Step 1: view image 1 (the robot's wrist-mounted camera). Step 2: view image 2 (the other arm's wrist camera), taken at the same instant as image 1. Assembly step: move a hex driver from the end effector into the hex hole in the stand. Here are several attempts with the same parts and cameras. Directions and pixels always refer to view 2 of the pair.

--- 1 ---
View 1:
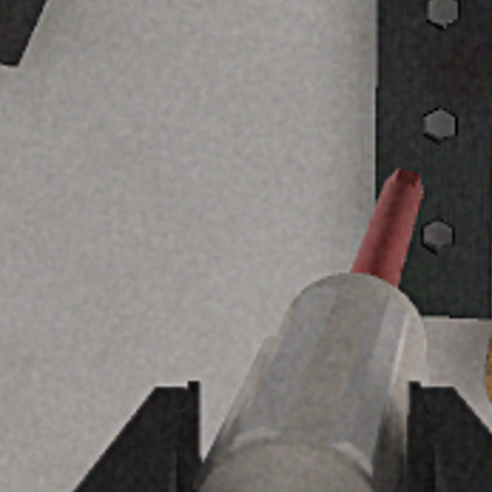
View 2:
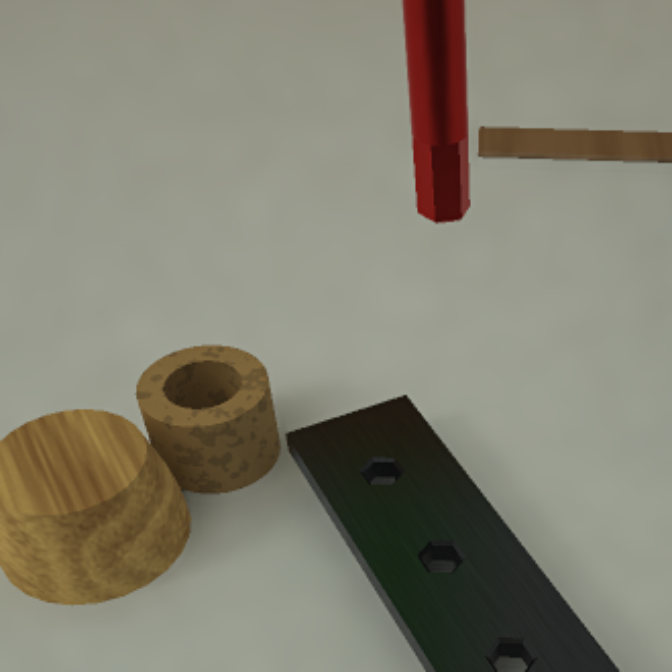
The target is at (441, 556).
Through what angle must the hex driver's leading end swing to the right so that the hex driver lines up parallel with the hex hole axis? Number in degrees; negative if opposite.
-2
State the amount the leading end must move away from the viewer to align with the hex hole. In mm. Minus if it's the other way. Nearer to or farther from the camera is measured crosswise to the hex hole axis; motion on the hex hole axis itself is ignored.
-0.6
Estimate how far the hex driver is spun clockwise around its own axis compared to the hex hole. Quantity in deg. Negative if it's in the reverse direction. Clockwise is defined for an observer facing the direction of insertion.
-15
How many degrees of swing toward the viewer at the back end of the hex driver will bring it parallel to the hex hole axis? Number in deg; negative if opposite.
1

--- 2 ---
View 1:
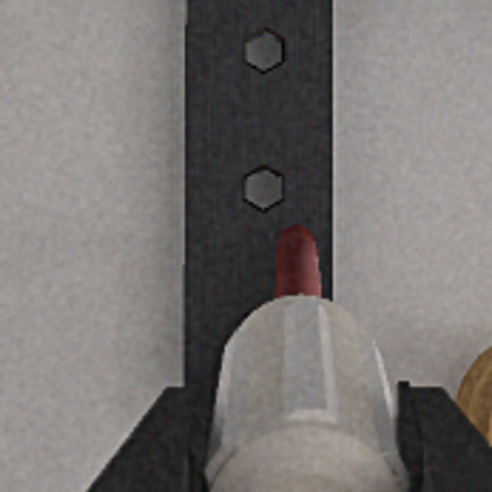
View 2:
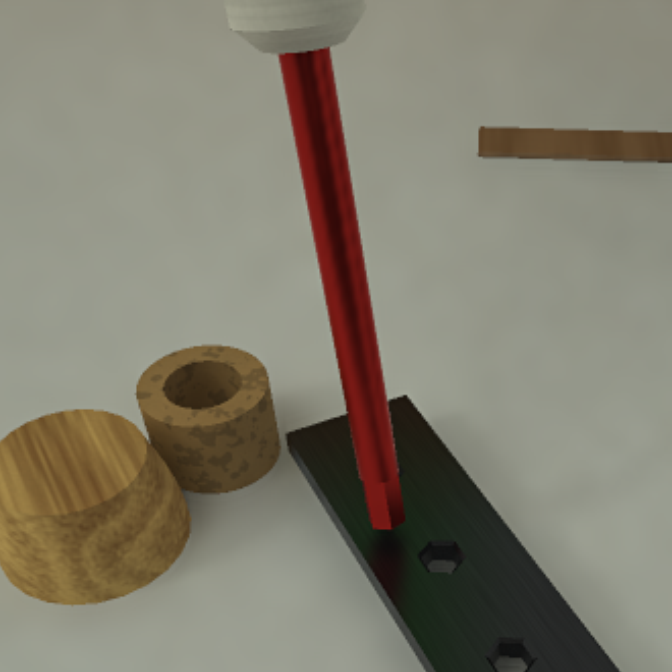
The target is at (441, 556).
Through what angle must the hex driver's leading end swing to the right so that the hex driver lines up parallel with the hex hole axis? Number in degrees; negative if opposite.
-5
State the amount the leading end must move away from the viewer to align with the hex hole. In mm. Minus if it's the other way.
-6.3
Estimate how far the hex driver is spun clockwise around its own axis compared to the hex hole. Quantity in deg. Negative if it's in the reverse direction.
11
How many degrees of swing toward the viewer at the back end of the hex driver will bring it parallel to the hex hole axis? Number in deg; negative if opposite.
12

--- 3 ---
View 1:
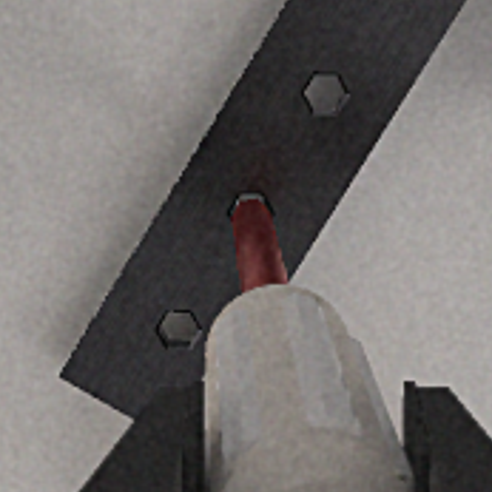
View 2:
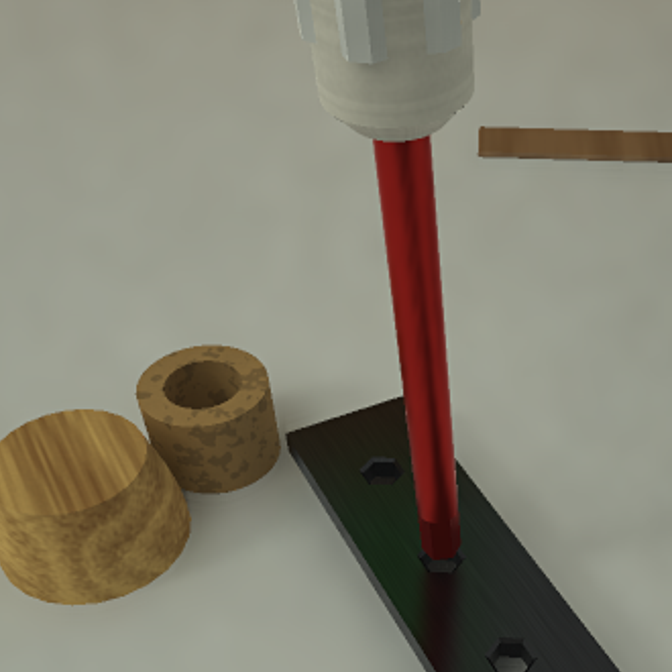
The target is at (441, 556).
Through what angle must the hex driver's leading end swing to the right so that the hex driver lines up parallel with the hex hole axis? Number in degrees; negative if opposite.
-3
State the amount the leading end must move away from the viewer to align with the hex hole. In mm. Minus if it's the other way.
0.0
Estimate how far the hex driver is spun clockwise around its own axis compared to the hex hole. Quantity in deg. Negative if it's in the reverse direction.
-9
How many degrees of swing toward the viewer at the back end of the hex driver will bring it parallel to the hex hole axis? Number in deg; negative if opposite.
-1

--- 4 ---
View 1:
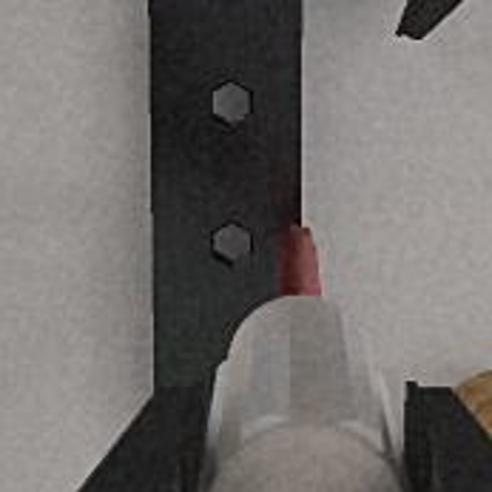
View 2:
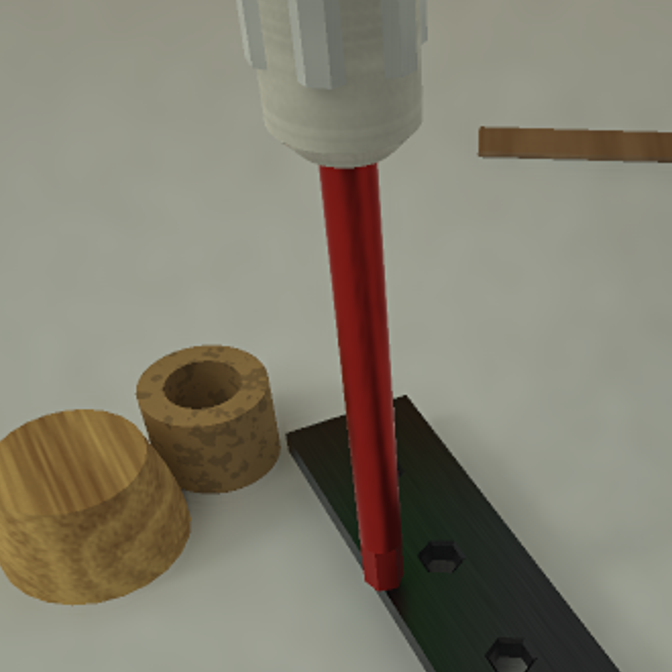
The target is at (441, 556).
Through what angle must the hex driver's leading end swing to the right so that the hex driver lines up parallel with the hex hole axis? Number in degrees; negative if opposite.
0
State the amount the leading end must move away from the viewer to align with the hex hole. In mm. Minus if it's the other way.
5.2
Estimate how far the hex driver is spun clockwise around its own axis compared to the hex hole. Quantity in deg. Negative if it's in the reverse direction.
-18
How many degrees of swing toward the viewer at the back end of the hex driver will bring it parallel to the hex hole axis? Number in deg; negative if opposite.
0
